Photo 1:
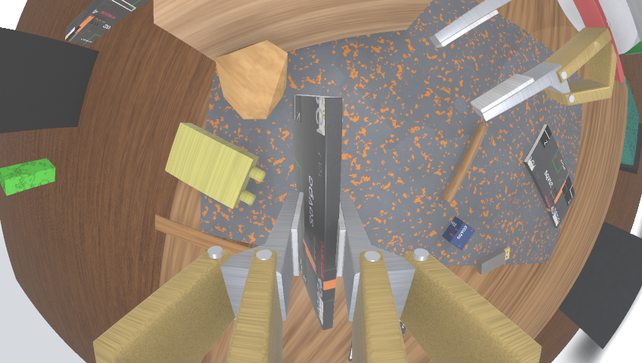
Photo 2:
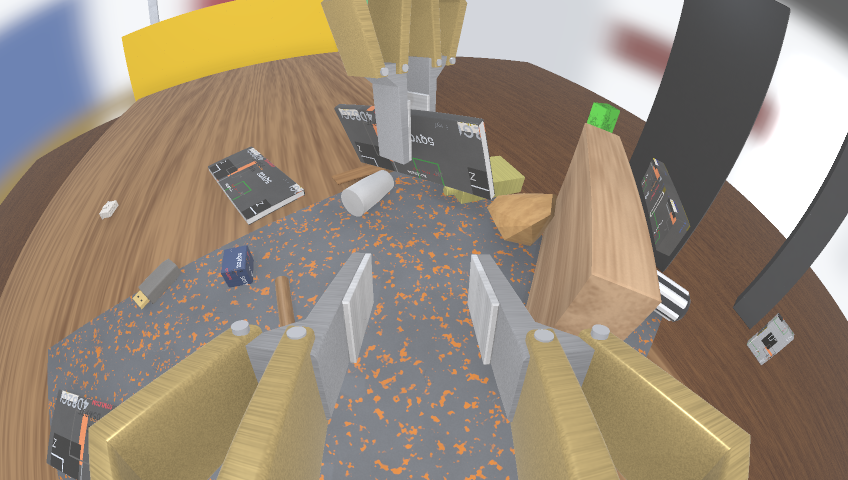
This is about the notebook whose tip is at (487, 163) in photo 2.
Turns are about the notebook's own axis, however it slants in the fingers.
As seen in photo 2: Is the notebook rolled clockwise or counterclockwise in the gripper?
Counterclockwise
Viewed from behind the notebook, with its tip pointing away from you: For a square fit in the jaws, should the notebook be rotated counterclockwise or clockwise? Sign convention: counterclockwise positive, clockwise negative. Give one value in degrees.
17.9
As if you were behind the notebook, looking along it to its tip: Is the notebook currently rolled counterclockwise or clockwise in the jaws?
Clockwise
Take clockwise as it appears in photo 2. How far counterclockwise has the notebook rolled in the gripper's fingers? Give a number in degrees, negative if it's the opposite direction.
17.9
